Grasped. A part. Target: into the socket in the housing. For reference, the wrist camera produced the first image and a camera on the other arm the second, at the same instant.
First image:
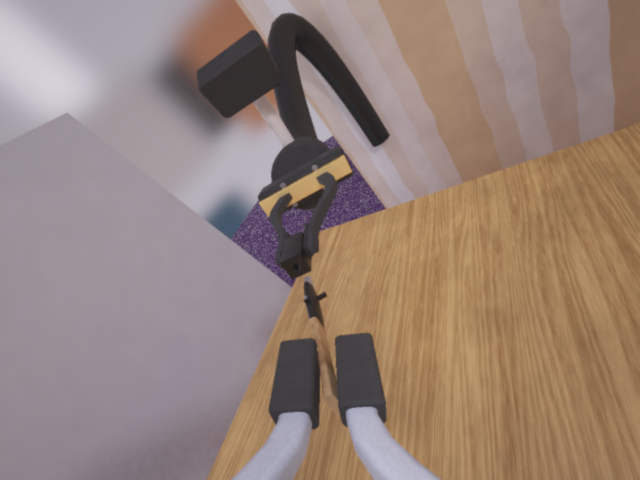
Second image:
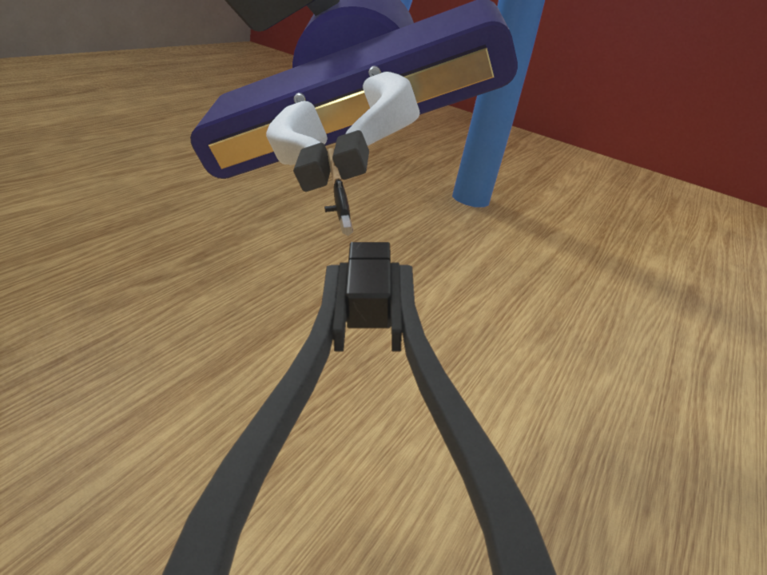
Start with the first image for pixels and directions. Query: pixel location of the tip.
[307, 279]
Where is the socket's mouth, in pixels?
[296, 266]
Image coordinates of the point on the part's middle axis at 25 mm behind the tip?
[316, 321]
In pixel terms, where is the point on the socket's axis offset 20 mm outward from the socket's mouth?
[292, 295]
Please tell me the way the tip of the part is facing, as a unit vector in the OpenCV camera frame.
[-0.17, -0.41, 0.89]
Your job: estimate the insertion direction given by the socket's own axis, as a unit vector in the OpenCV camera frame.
[-0.03, -0.49, 0.87]
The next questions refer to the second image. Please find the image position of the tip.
[347, 231]
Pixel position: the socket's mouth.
[370, 259]
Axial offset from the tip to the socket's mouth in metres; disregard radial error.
0.014 m
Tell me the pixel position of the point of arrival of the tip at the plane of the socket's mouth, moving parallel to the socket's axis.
[345, 257]
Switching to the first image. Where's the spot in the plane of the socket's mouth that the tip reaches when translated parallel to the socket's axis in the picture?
[308, 260]
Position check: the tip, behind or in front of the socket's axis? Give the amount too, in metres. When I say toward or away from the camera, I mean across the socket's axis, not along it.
0.004 m in front
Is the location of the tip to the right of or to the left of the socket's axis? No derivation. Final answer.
Right
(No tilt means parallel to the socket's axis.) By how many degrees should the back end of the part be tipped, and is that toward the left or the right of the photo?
8°, toward the left.
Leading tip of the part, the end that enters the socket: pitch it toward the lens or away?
Toward the lens
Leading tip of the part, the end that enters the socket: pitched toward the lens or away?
Away
